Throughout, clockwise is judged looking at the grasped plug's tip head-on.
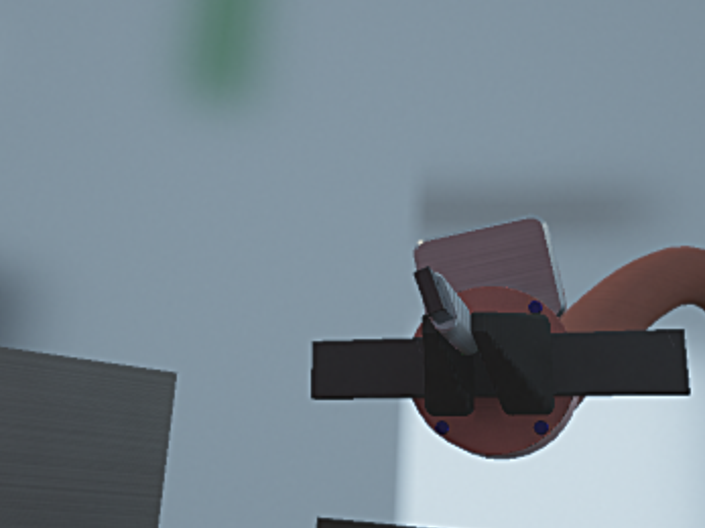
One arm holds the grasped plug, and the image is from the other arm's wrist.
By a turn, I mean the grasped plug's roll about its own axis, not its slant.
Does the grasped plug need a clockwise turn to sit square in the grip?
yes
